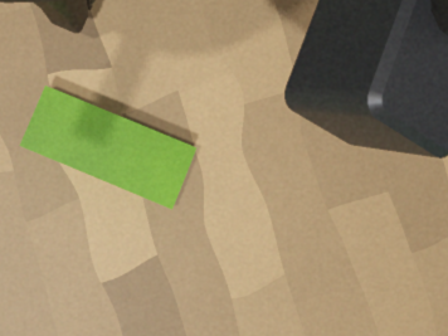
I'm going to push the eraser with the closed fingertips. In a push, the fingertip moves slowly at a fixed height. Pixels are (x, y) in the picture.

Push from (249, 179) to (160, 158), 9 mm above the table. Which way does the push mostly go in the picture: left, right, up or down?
left

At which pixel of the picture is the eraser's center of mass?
(108, 147)

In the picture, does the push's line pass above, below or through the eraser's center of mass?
Through it

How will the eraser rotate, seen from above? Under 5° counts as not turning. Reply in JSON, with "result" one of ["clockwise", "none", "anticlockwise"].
{"result": "none"}
